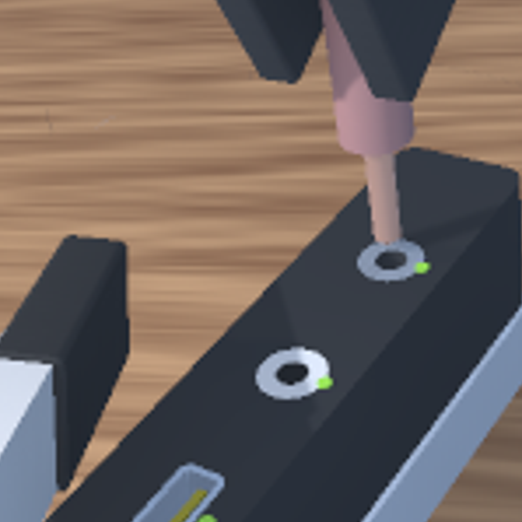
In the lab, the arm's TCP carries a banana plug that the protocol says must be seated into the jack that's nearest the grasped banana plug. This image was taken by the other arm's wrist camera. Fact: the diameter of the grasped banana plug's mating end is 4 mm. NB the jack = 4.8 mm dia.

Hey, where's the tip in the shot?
[388, 238]

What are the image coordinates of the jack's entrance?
[391, 260]

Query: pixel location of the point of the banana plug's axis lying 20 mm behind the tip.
[375, 122]

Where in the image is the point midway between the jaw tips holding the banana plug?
[370, 10]

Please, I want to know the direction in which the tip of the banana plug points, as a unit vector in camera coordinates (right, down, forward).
[0.11, 0.76, 0.64]

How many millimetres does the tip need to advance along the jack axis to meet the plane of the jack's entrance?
2.0 mm

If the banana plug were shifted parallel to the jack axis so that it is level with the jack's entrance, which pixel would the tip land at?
[389, 249]

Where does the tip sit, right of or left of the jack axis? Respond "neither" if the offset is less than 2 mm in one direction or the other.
neither

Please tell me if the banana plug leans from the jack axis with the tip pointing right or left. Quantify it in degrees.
0 deg

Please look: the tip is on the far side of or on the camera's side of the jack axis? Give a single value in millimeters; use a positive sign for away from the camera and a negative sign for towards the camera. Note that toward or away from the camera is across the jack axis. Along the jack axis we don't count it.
2.6
